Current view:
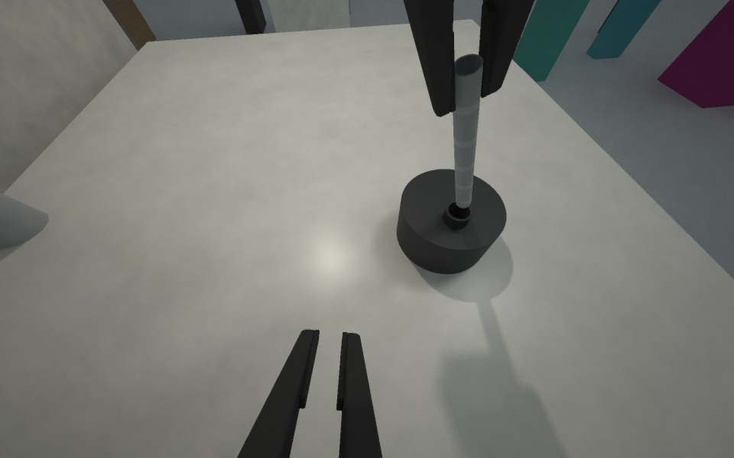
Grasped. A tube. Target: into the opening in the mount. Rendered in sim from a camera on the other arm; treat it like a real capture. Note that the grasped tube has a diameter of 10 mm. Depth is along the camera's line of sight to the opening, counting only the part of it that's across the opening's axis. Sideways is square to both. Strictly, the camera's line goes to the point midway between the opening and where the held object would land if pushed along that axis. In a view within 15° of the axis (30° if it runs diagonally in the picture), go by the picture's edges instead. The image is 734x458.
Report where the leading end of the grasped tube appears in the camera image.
(463, 201)
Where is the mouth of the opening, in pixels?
(459, 210)
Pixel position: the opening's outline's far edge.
(462, 203)
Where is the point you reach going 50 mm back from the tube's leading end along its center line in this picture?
(464, 159)
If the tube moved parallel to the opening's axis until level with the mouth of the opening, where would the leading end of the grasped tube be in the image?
(459, 210)
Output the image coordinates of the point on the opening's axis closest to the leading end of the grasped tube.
(463, 201)
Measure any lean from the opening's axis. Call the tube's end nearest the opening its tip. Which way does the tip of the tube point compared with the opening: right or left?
Right
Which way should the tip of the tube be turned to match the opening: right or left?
Left
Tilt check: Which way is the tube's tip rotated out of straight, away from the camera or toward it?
The tip is rotated 19.3° away from the camera.
